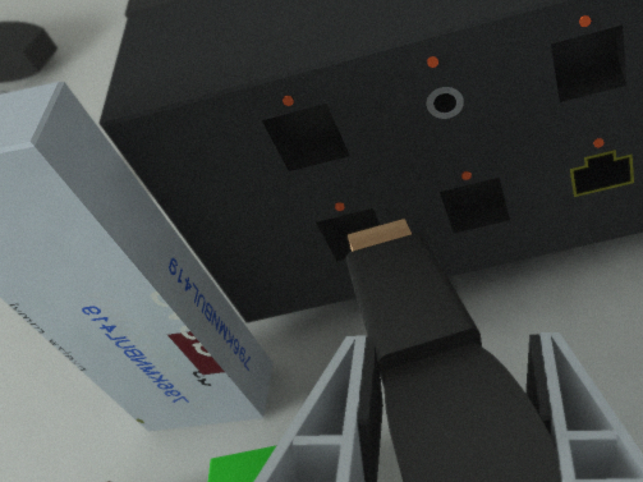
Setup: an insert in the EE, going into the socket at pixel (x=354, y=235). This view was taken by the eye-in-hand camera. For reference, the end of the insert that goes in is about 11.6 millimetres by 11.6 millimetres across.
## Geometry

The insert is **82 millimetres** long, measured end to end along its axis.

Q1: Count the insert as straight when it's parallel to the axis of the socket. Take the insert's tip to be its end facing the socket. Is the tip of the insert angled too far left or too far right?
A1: Too far left
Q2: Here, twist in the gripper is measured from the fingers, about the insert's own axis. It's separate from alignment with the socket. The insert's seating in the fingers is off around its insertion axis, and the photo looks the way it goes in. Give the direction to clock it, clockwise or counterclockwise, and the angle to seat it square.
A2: clockwise, 7°
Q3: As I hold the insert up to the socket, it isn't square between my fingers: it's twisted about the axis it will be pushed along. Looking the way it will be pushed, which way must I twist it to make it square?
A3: Clockwise
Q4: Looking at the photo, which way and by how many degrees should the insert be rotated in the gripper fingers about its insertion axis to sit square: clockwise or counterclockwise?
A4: clockwise, 7°
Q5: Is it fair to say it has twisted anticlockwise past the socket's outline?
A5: No
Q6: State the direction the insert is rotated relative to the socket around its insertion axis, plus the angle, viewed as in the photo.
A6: clockwise, 8°
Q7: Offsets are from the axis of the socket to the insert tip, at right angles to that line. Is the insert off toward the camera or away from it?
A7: toward
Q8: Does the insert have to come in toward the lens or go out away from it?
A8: out
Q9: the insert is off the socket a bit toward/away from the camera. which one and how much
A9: toward, 13.2 mm
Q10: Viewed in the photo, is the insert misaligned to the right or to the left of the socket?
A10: Right
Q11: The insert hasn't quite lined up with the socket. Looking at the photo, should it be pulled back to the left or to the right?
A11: It should be pulled back to the left.
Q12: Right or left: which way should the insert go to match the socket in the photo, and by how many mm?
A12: Left, 5.5 mm
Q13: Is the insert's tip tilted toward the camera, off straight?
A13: No.
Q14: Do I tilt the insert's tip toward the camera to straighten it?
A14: Yes.
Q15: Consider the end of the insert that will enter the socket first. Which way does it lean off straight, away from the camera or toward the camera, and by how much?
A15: Away from the camera, 12°
